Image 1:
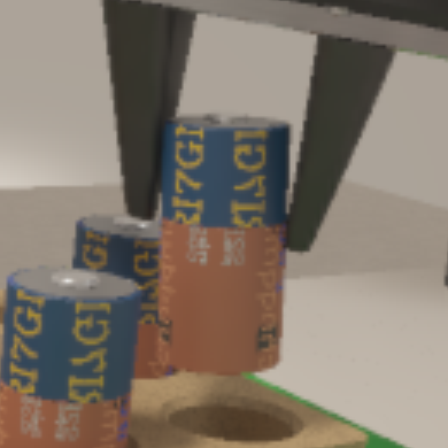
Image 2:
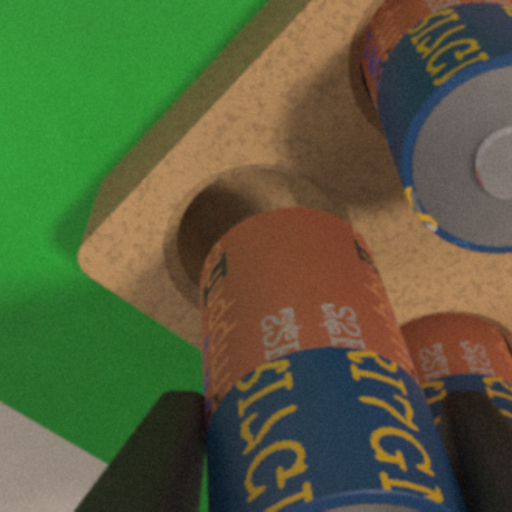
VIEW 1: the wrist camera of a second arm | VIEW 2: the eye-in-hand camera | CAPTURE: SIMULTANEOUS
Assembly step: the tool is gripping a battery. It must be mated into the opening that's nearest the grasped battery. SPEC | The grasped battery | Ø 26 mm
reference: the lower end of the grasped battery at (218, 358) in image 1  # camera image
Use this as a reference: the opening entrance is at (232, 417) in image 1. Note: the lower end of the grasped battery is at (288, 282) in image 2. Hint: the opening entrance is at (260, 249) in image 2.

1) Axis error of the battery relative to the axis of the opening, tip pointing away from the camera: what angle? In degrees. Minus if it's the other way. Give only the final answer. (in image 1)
-1
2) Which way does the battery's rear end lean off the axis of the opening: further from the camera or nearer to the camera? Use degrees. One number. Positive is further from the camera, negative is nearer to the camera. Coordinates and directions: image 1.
1
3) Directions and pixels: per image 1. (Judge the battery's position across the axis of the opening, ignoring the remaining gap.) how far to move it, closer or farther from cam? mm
farther, 2.1 mm
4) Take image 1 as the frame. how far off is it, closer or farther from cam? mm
closer, 2.1 mm
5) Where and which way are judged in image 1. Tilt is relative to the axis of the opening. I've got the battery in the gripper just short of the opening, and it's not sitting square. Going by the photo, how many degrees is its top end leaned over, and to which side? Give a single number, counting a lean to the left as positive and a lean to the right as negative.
4°
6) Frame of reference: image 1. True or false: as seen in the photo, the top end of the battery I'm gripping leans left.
True
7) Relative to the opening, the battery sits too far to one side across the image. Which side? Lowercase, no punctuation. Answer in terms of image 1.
left
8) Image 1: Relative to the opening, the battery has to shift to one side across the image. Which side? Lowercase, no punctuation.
right
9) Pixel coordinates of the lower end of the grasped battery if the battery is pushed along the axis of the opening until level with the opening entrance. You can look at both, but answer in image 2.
(285, 234)
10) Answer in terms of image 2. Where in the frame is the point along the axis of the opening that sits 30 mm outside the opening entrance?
(263, 377)
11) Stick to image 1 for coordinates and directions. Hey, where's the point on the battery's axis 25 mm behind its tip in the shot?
(223, 241)
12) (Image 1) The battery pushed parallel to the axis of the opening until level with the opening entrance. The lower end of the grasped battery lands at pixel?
(211, 417)
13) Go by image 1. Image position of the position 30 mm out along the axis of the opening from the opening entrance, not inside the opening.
(248, 280)
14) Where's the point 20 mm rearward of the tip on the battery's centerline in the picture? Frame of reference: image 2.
(307, 375)
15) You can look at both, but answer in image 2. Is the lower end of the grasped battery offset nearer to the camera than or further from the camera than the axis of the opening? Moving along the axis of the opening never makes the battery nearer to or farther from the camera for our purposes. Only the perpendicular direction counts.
nearer
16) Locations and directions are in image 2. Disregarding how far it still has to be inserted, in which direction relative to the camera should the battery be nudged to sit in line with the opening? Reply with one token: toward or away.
away
